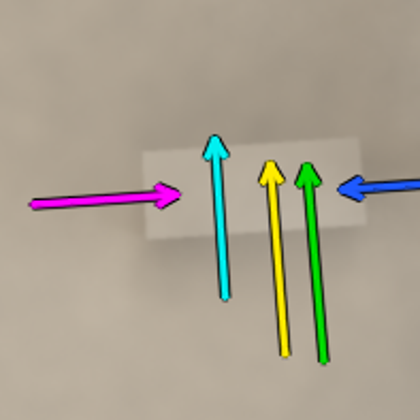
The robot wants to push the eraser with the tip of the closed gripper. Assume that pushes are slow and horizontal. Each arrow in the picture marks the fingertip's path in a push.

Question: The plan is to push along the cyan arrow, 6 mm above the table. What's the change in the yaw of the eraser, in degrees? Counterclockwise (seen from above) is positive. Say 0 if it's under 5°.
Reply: -47
